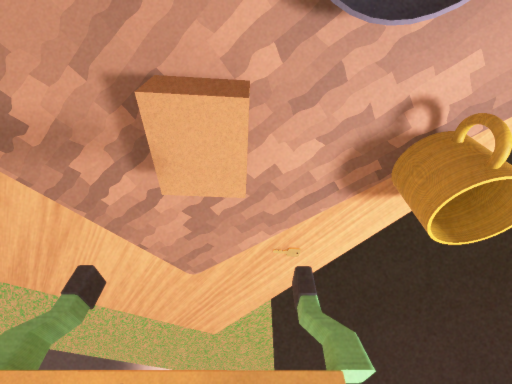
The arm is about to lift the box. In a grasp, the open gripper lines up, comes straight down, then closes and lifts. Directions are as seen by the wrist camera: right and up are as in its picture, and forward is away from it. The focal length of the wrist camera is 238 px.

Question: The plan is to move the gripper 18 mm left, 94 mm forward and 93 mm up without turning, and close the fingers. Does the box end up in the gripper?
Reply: Yes.
